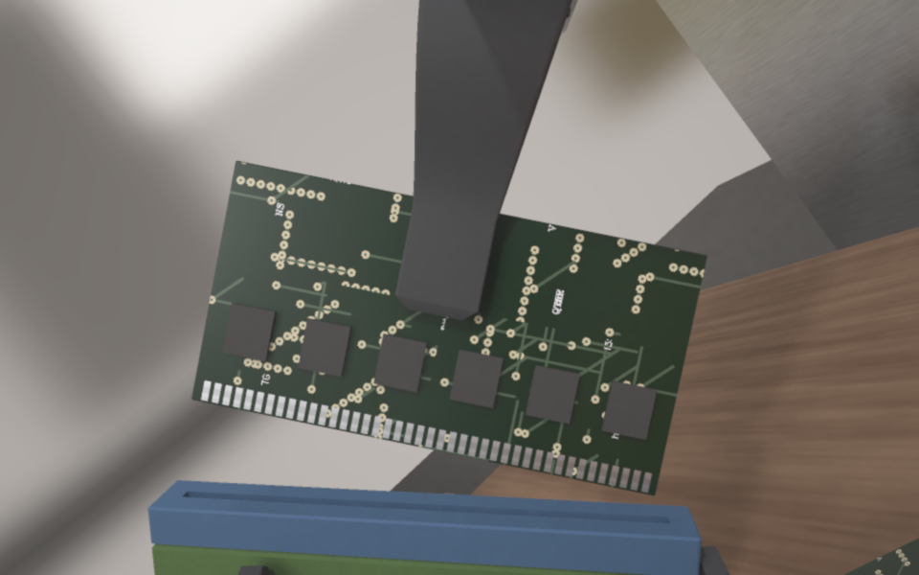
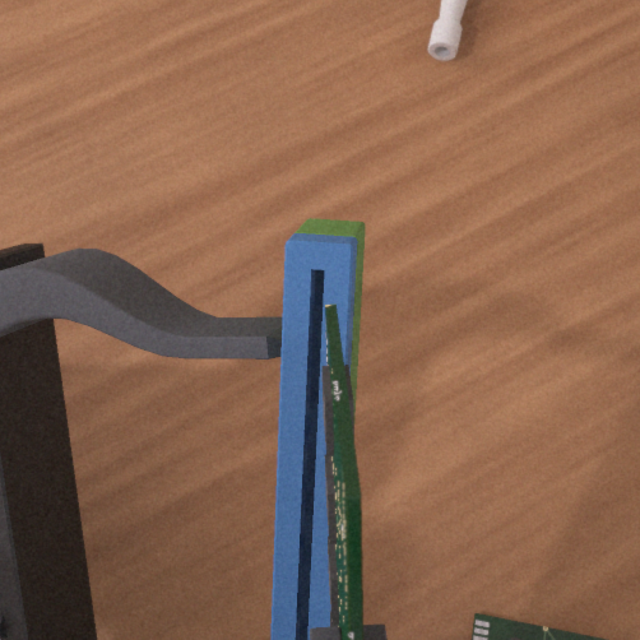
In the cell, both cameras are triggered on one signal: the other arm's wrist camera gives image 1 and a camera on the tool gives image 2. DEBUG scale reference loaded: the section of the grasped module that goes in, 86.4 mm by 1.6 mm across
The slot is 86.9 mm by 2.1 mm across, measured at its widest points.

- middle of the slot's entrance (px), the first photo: (417, 506)
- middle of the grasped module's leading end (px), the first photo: (421, 446)
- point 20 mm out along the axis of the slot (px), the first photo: (415, 399)
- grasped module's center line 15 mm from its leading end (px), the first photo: (437, 366)
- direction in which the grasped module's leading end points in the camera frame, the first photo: [-0.20, 0.98, 0.05]
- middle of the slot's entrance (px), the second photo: (306, 521)
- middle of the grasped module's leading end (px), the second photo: (337, 549)
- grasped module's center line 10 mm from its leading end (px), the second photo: (341, 594)
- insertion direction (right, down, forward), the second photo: [0.13, -0.20, 0.97]
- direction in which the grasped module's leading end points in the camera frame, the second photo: [-0.05, -0.38, 0.92]
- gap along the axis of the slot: 9 mm
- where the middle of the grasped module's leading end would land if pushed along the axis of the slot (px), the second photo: (343, 524)
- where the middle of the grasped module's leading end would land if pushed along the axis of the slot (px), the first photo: (422, 489)
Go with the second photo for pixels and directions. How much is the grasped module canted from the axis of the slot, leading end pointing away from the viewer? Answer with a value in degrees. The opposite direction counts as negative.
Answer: -8
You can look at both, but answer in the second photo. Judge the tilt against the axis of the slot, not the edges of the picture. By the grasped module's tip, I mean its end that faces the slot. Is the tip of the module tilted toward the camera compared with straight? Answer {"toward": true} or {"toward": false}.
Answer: {"toward": true}
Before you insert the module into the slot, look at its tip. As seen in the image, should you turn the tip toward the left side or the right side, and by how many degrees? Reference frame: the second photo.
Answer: The right side, 12 degrees
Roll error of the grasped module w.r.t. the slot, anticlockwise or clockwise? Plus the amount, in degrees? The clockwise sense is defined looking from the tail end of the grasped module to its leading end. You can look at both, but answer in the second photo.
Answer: 4 degrees anticlockwise
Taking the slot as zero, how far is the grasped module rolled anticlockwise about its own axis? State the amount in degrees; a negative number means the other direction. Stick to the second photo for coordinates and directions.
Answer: 4
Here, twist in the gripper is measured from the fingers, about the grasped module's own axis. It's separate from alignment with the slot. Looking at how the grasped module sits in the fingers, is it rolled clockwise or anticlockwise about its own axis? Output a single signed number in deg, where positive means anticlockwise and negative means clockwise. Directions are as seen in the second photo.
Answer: 0
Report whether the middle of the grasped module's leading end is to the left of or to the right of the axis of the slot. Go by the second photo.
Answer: right
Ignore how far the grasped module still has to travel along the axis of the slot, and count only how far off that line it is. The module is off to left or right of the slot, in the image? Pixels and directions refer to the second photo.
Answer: Right
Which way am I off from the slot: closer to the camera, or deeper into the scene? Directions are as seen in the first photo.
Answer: Deeper into the scene.
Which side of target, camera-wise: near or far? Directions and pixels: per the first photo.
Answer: Far.
